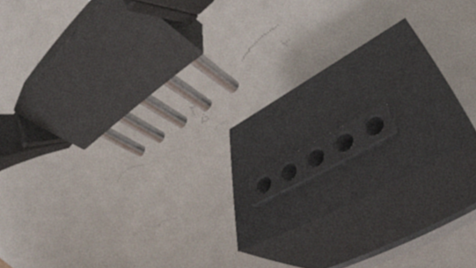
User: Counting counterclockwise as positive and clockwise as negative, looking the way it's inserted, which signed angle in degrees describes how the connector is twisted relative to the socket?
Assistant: 2°

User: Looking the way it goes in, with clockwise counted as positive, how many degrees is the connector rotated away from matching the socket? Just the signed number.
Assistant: -2

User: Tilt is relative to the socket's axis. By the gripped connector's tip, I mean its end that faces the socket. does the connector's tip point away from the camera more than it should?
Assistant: yes

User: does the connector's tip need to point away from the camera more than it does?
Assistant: no

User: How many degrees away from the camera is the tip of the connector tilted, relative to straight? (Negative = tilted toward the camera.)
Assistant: 3°

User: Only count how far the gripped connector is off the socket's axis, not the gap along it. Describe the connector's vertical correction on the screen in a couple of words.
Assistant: Move it up

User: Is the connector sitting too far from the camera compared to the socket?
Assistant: Yes
